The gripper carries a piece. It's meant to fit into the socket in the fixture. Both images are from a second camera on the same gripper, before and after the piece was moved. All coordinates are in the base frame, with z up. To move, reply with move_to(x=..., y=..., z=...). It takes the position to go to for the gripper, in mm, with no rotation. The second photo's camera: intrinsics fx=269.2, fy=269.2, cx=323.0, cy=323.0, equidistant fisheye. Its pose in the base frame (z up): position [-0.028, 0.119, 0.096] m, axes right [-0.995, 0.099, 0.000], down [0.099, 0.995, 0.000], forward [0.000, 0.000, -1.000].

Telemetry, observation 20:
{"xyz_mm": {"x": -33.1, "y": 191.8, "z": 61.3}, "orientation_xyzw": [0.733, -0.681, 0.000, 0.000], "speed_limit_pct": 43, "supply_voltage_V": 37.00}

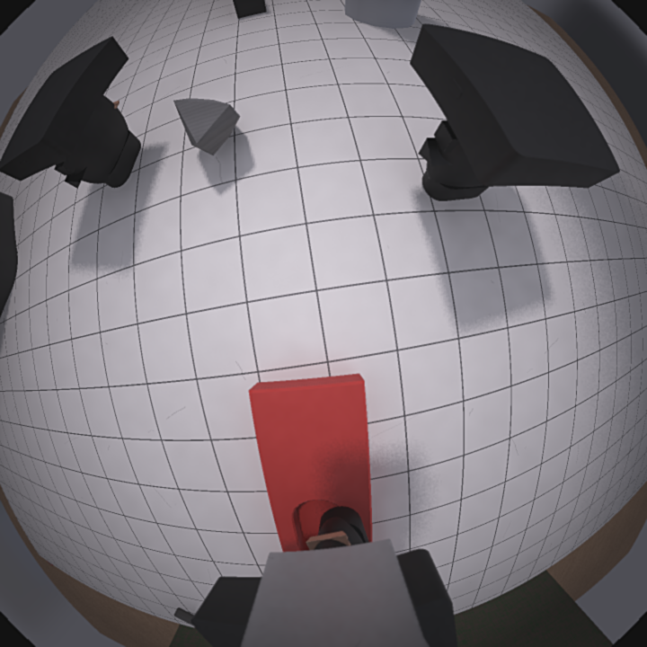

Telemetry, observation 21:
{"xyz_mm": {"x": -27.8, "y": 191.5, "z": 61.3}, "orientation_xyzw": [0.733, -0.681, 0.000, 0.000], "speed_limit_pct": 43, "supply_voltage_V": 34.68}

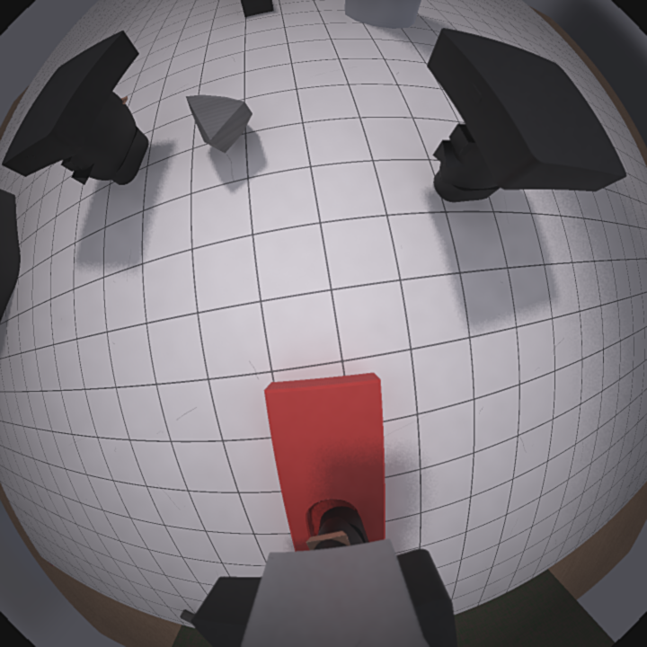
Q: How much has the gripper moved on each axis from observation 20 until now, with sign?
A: {"x": 5.3, "y": -0.3, "z": 0.0}

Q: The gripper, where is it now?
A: {"x": -27.8, "y": 191.5, "z": 61.3}

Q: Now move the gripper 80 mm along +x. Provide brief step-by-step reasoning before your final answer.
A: Now at {"x": -27.8, "y": 191.5, "z": 61.3}
Move by {"x": 80.0, "y": 0.0, "z": 0.0}
x: -27.8 + 80.0 = 52.2
y: 191.5 + 0.0 = 191.5
z: 61.3 + 0.0 = 61.3
Answer: move_to(x=52.2, y=191.5, z=61.3)

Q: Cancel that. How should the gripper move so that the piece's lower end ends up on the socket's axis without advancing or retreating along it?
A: move_to(x=-23.1, y=191.2, z=61.3)
